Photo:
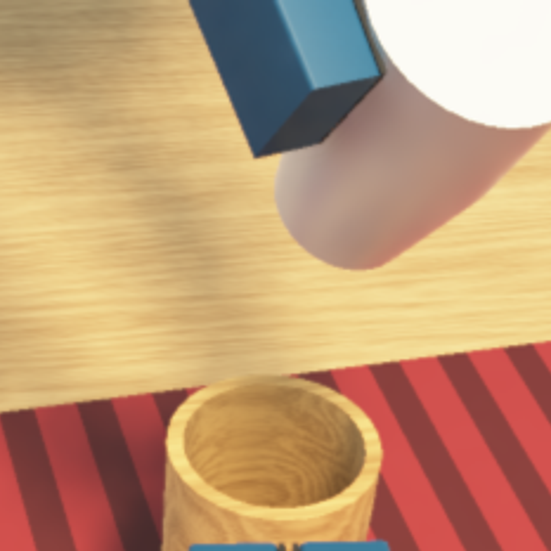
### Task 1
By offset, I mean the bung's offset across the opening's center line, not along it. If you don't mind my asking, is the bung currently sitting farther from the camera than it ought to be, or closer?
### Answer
farther
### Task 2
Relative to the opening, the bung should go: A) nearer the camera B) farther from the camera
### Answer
A
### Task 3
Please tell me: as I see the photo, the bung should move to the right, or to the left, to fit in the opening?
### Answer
To the left
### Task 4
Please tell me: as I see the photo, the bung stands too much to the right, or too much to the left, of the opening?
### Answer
Too much to the right
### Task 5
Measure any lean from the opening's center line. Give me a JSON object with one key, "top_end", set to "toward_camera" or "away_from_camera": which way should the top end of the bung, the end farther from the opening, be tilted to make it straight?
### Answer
{"top_end": "away_from_camera"}
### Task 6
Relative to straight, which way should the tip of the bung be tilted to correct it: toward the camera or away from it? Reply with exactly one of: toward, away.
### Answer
toward
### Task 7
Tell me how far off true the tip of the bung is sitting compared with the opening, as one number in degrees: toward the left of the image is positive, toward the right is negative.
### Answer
17°
